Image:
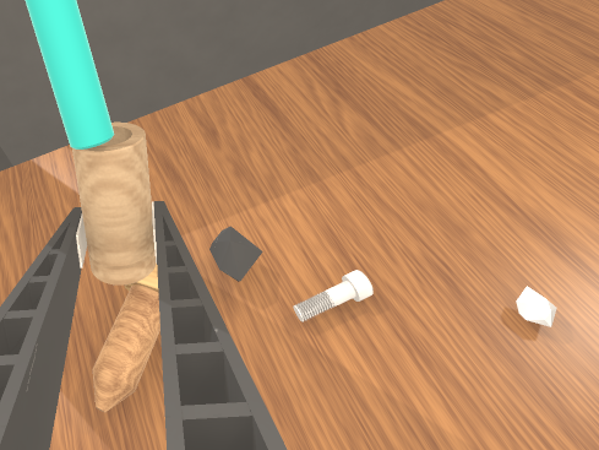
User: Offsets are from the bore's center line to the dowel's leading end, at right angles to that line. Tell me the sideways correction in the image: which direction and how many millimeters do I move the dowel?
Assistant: Right, 4.1 mm

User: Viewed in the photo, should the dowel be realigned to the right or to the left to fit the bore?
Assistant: Right

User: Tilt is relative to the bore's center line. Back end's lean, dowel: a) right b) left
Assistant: b

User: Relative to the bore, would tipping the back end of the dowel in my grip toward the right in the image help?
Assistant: Yes

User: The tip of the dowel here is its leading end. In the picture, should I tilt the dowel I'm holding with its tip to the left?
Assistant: Yes

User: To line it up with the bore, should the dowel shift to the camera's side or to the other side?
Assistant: the other side

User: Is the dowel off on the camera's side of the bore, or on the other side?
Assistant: the camera's side

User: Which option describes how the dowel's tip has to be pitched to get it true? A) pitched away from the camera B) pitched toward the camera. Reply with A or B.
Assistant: A

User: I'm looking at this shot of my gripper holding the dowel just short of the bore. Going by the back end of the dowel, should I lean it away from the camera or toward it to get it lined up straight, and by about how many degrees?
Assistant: Toward the camera, 10.0°

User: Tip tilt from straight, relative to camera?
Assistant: 10.0° toward the camera.
